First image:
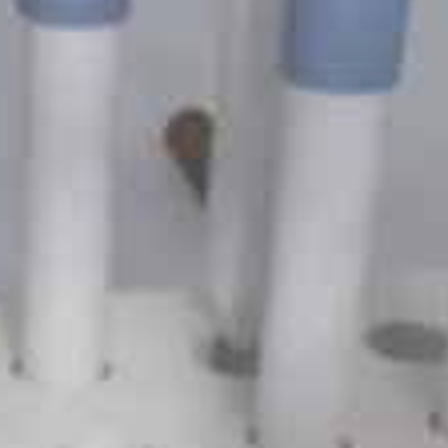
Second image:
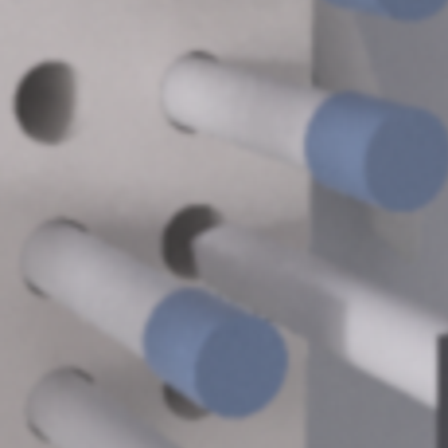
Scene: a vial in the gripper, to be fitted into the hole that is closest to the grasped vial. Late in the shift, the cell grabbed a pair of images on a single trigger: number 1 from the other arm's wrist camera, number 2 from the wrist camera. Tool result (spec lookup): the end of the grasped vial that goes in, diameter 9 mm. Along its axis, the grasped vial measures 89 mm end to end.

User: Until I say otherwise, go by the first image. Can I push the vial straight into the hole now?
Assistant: Yes. It's lined up and straight, so slide it straight in.
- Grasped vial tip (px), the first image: (240,344)
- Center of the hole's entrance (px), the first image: (239,355)
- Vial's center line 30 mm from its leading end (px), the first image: (265,64)
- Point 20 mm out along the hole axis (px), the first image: (255,174)
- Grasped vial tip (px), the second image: (200,244)
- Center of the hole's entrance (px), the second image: (196,242)
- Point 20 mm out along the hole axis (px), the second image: (269,277)
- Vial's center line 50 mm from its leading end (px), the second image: (410,346)
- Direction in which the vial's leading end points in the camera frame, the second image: [-0.48, -0.29, 0.83]
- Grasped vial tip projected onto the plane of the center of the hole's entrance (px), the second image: (196,242)
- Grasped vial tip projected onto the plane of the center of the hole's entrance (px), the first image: (239,355)
